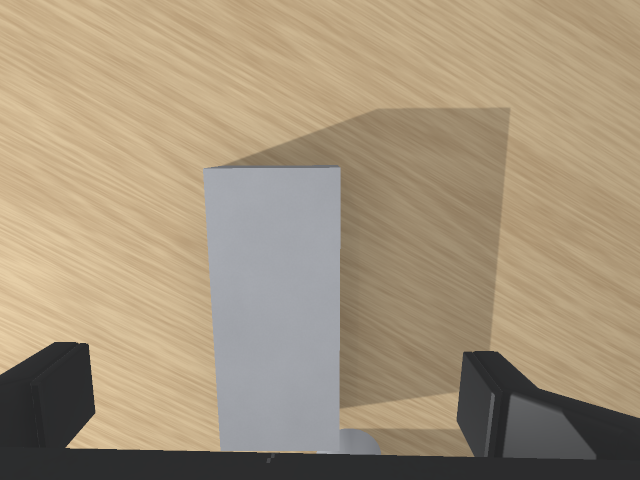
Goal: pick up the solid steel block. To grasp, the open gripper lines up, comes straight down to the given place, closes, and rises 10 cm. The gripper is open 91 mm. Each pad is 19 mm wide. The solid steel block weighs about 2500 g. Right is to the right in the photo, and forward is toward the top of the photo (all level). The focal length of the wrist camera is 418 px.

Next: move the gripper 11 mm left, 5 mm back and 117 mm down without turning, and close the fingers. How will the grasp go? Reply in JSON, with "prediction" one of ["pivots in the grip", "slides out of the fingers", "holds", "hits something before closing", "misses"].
{"prediction": "pivots in the grip"}

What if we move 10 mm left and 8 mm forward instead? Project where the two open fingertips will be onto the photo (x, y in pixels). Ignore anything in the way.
[50, 348] and [421, 356]

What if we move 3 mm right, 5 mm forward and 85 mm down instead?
[200, 267] and [404, 271]

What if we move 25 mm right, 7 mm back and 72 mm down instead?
[245, 302] and [461, 307]
